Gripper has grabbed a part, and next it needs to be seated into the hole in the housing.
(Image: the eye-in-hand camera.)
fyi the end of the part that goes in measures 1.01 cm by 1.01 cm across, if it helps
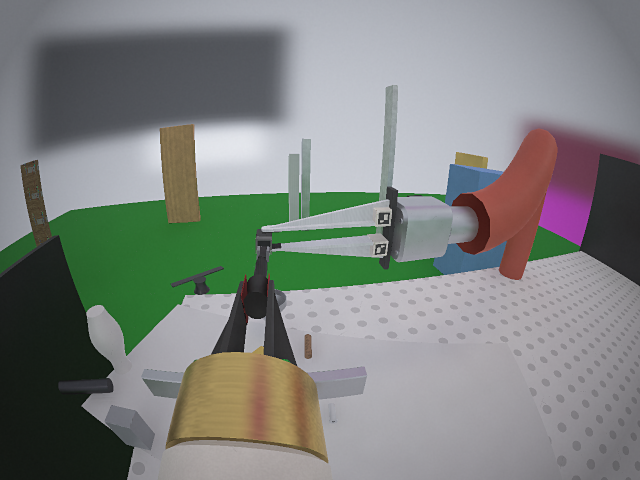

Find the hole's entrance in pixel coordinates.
(263, 247)
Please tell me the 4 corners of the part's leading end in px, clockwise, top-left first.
(258, 245), (269, 246), (268, 256), (257, 256)
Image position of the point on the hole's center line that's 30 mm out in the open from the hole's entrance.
(262, 263)
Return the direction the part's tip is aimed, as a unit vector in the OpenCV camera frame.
[-0.13, -0.41, 0.90]
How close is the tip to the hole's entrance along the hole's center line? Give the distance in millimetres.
11.6 mm
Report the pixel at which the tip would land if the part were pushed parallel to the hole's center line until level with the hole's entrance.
(263, 245)
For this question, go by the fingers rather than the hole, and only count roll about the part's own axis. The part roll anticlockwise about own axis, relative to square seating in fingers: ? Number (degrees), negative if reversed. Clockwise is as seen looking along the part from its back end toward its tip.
-7
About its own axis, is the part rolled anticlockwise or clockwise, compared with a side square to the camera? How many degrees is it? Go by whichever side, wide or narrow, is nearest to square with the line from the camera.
5 deg anticlockwise
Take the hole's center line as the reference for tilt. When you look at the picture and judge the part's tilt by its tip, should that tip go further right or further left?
The tip should go further left.
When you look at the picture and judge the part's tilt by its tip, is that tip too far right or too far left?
The tip is too far right.
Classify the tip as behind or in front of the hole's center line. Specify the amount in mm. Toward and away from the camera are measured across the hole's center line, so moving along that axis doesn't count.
1.4 mm in front
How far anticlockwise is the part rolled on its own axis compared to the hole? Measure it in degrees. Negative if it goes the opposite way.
-2
